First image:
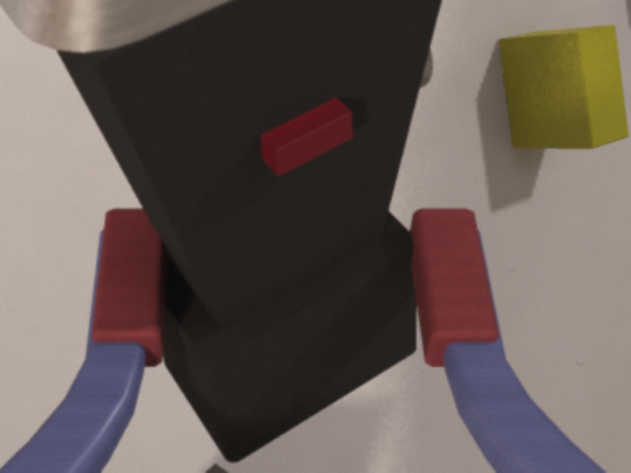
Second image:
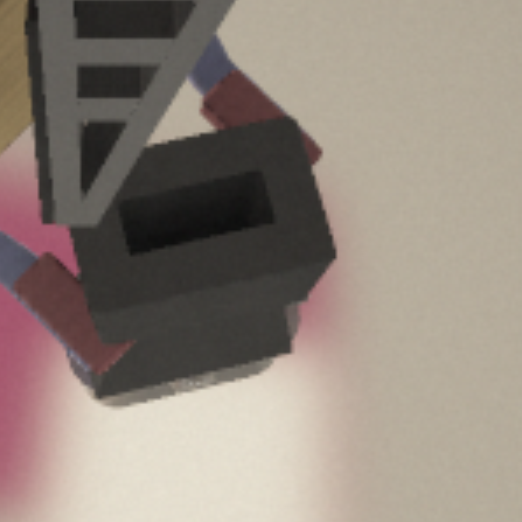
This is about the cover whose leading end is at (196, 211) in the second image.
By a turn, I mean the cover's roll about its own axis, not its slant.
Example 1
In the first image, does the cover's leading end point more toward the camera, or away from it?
Away
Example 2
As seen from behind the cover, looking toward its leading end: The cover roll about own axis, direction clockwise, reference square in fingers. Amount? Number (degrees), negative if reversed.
-31
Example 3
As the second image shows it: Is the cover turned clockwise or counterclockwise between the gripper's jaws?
Clockwise
